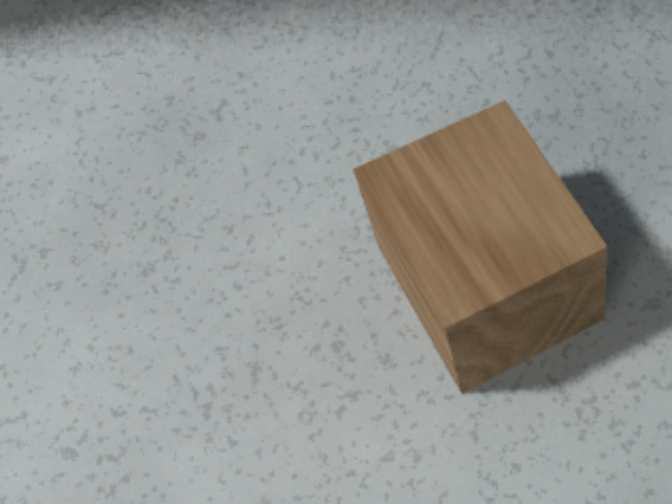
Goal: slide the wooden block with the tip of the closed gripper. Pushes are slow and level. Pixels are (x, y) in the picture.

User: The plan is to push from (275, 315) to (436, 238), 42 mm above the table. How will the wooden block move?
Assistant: It slides along with almost no turn.
